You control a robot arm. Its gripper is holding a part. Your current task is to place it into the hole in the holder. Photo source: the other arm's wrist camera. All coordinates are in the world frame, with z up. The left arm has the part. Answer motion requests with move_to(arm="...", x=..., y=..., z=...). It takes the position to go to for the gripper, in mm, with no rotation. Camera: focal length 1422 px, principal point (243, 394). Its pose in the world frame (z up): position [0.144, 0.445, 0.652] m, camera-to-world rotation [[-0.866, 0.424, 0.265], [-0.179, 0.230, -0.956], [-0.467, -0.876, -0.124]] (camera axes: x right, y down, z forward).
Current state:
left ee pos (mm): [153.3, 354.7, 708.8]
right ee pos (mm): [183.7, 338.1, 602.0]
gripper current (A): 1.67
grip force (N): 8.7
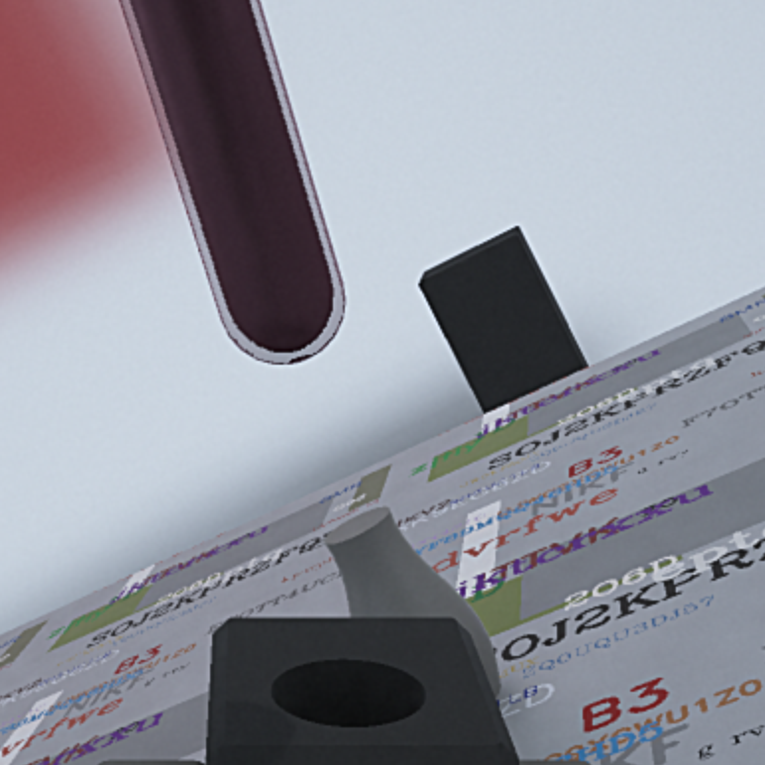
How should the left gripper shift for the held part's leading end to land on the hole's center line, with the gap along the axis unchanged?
move_to(arm="left", x=150.1, y=353.5, z=707.1)
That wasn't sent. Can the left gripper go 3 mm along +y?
move_to(arm="left", x=153.3, y=357.7, z=708.8)
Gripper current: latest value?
1.67 A
